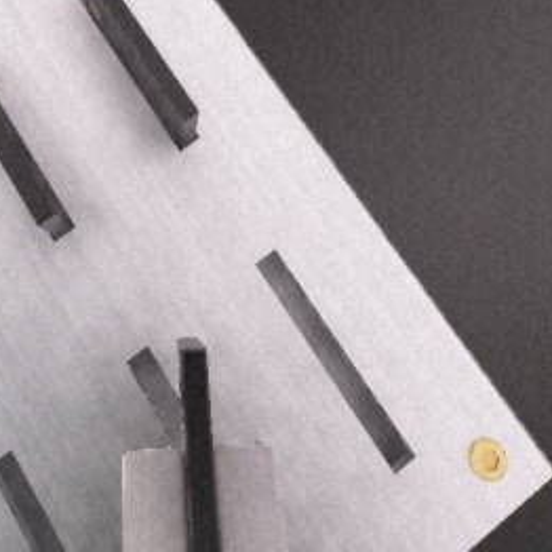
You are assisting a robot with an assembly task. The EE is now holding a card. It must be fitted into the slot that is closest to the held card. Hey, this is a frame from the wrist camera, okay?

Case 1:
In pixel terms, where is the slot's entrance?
[201, 462]
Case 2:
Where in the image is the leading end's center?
[194, 472]
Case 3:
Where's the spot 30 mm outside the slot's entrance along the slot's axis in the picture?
[211, 510]
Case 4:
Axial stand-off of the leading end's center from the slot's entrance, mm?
Hard to tell from nearly end-on: roughly 7 to 22 mm. A side view would help.
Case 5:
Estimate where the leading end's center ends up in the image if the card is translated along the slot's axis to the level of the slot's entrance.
[192, 459]
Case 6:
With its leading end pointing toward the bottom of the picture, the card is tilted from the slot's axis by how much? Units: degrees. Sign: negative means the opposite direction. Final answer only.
0.0
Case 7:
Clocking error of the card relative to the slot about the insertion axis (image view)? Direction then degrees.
CW 31.4 deg
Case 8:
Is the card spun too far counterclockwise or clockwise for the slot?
Clockwise
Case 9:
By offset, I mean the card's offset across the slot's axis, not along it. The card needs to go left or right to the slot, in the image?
Right
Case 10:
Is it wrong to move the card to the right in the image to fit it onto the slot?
No
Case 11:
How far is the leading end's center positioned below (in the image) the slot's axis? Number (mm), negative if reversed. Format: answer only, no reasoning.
-0.2
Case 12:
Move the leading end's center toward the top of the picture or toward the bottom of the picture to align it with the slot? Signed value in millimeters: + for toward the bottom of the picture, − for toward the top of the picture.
0.2
